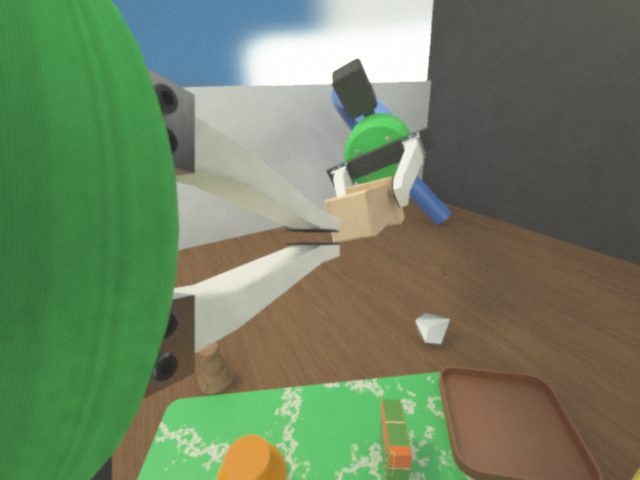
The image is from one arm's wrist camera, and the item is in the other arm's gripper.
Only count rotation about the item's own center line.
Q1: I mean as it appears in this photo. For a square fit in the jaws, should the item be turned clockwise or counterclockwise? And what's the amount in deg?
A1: 7° counterclockwise
